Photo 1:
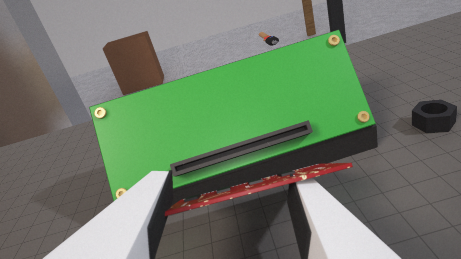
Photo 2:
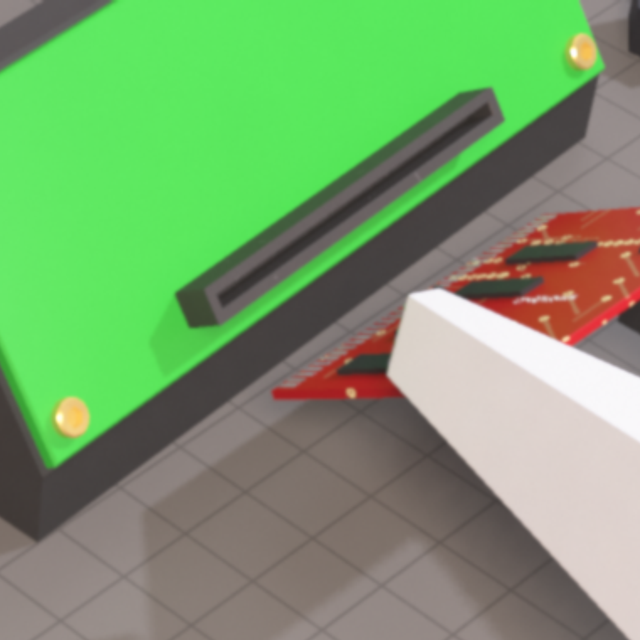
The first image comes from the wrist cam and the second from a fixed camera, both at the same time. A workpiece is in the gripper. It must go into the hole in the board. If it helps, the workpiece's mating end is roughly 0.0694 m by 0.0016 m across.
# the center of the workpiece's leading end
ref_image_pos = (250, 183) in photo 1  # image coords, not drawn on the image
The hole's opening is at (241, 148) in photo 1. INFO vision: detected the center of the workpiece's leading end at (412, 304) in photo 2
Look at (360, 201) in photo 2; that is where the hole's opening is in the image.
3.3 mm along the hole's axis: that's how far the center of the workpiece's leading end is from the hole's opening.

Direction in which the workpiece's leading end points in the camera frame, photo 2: [-0.60, -0.01, 0.80]
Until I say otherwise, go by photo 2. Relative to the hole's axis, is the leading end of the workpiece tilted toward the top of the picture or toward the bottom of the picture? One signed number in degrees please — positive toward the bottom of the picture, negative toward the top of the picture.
-2
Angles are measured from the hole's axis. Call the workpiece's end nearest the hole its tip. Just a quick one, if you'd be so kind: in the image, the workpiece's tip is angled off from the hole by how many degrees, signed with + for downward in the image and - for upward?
-2°
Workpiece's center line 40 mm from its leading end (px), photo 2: (609, 293)
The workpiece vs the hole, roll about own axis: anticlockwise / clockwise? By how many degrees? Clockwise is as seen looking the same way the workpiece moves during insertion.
Clockwise, 3°
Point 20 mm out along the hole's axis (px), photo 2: (453, 188)
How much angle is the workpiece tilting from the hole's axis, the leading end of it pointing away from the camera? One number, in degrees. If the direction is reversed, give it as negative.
-1
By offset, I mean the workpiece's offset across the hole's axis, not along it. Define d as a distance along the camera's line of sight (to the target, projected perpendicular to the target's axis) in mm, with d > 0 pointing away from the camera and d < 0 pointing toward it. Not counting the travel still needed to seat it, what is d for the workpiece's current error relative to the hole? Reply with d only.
5
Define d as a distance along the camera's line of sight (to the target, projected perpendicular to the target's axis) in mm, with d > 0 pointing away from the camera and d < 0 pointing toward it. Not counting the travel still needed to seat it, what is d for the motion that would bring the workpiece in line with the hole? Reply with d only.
-5
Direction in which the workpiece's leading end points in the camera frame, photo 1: [0.00, 0.11, 0.99]
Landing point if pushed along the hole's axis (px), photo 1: (250, 183)
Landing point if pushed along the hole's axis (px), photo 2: (397, 305)
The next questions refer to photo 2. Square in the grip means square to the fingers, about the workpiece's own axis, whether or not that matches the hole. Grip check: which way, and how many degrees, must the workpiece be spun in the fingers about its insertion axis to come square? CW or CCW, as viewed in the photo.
CW 16°
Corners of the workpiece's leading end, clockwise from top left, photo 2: (275, 387), (536, 217), (539, 226), (278, 396)
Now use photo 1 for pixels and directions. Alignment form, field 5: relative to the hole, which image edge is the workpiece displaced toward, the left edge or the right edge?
Right edge
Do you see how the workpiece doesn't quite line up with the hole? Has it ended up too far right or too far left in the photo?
It's ended up too far right.
